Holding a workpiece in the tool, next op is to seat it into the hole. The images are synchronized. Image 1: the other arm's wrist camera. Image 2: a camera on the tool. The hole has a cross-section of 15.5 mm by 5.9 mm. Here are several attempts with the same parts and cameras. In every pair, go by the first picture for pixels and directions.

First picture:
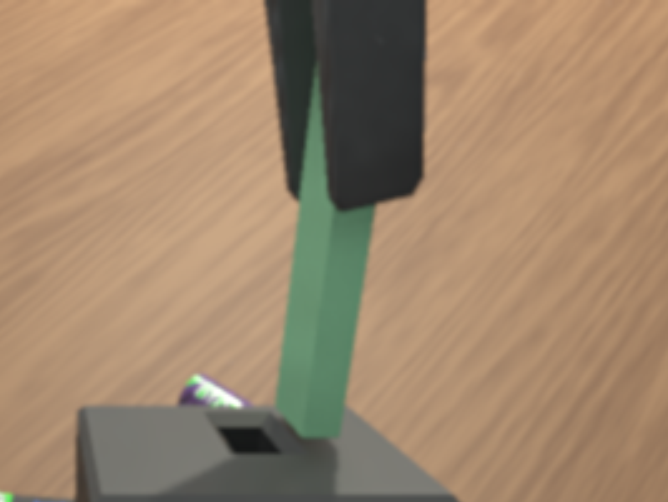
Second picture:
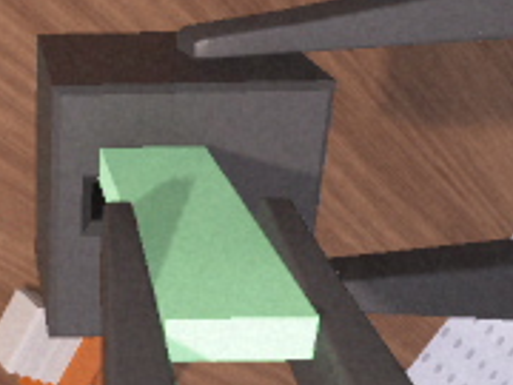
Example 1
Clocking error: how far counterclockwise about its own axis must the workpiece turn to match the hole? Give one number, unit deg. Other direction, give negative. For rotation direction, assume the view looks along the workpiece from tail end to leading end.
0.4

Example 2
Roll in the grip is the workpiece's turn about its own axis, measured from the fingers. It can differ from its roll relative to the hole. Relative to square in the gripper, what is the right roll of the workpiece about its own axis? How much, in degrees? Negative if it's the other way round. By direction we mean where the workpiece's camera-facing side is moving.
-0.4

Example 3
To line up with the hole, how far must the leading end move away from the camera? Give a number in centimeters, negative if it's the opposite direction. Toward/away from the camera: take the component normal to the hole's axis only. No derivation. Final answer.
-0.2

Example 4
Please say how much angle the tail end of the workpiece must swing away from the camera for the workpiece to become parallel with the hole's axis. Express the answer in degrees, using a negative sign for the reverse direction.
0.0
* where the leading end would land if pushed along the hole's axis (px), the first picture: (304, 430)

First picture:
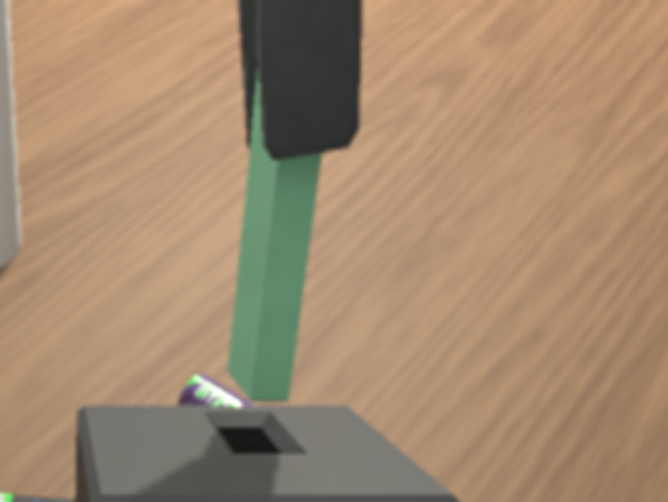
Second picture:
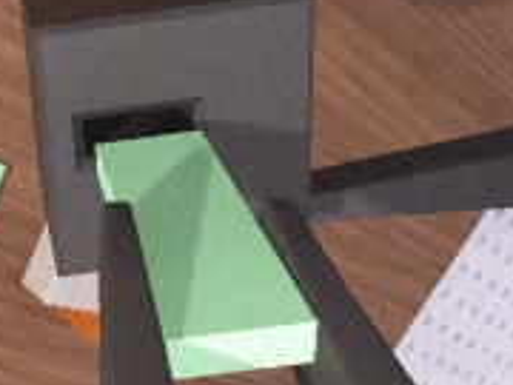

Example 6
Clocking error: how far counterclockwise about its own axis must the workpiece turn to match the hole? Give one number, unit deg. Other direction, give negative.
0.0

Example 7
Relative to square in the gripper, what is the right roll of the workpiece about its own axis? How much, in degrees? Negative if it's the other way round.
6.7

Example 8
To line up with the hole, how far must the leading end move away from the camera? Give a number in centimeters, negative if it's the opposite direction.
0.0

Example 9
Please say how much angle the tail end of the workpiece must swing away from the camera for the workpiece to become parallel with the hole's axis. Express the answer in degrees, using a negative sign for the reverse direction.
0.3
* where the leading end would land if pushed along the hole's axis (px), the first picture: (251, 431)

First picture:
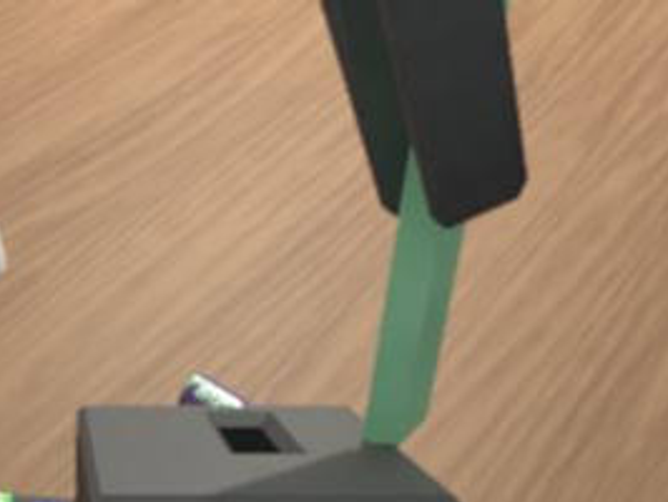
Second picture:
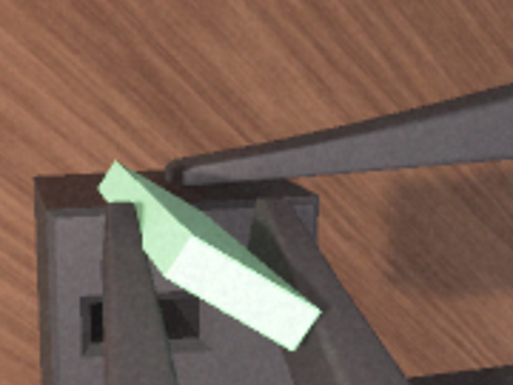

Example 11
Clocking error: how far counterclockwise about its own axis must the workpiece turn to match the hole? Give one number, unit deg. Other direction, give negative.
33.2

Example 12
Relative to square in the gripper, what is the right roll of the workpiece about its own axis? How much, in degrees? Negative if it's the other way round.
-31.4

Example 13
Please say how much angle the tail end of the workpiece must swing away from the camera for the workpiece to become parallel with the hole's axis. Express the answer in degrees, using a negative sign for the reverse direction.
0.3
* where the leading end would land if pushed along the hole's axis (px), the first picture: (394, 432)

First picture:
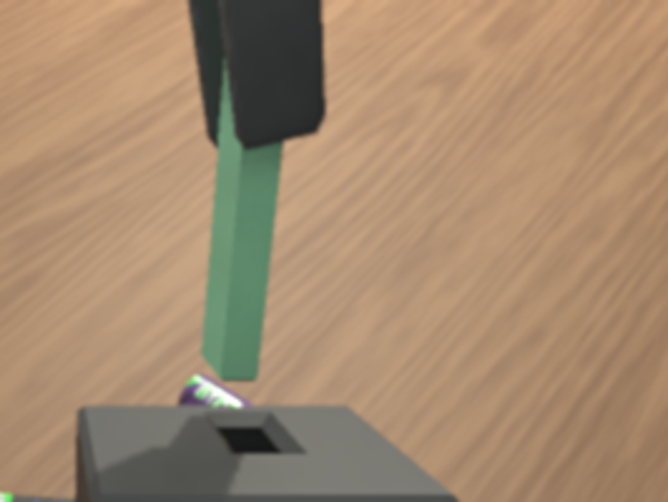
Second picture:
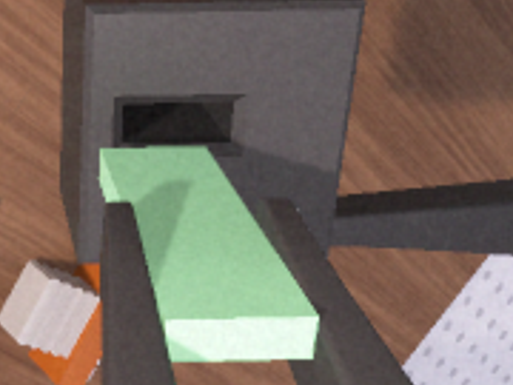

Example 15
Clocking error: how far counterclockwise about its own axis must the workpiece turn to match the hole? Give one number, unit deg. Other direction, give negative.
0.0

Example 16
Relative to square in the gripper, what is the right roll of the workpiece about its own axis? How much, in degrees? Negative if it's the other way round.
0.0

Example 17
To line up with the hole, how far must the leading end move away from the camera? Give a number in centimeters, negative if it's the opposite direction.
-0.4

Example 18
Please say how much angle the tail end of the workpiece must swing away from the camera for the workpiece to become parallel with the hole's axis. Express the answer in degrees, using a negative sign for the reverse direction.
0.0
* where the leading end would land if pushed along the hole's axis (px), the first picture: (222, 420)
